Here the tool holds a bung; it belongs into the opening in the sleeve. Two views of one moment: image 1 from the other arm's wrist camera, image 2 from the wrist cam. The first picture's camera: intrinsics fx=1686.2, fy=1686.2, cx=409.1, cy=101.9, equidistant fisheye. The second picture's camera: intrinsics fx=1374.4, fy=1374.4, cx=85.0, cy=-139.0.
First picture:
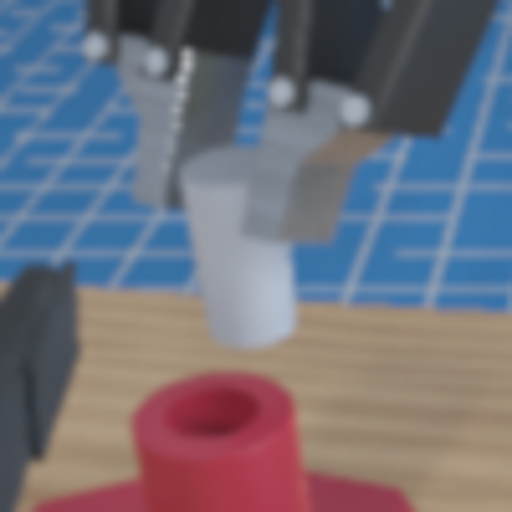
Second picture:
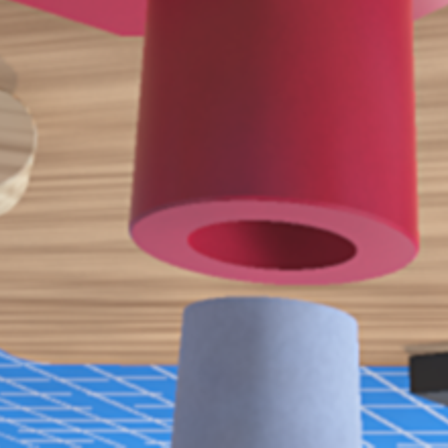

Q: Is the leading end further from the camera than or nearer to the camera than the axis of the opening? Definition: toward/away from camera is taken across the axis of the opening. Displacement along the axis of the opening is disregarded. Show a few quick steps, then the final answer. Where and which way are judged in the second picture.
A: The second picture: leading end at (269, 319), opening at (271, 246)
The first picture: leading end at (252, 325), opening at (212, 412)
Let g be the gap along the axis, d the offset away from the second picture's camera, and s the offset to the right in the second picture
s ≈ 0.0 mm
In the second picture it looks 6.6 mm out along the axis: 0.96 g + 0.28 d = 6.6
In the first picture it looks 9.9 mm across the axis (right is positive): -0.69 d + 0.72 s = 9.9
Solving: g = 11.1 mm, d = -14.3 mm
Final answer: nearer
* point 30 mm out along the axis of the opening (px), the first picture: (189, 268)
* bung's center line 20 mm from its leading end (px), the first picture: (239, 229)
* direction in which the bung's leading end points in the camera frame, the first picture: [0.08, 0.93, 0.36]
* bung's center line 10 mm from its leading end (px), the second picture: (266, 432)
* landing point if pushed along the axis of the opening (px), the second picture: (272, 203)
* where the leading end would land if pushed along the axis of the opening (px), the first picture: (259, 376)
